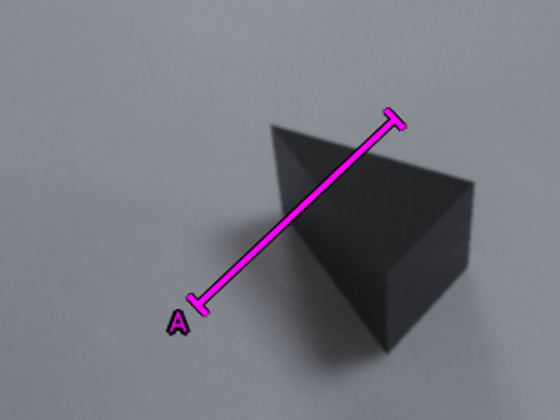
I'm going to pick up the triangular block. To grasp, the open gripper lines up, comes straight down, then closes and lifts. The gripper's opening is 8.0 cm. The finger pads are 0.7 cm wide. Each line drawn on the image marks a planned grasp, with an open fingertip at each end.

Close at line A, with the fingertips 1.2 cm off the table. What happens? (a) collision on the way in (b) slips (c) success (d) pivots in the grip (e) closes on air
c
